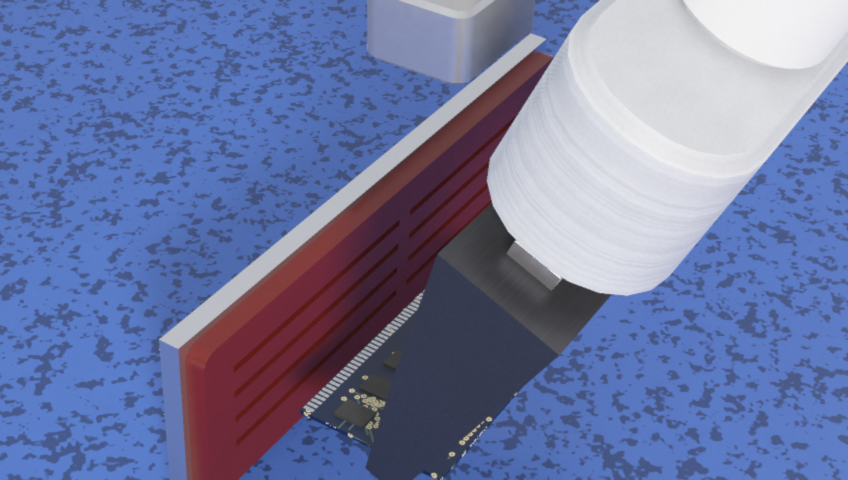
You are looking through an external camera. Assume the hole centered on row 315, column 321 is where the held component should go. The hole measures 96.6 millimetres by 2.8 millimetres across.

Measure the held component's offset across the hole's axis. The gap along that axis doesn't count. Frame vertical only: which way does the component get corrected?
Toward the bottom
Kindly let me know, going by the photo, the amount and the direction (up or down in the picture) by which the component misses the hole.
Up, 4.3 mm
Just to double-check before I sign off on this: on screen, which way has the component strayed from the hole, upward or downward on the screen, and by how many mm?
Upward, 4.3 mm
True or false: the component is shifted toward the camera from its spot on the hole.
True
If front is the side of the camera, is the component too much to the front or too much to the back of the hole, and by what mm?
Too much to the front, 4.5 mm.
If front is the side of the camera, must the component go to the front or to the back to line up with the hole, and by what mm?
To the back, 4.5 mm.
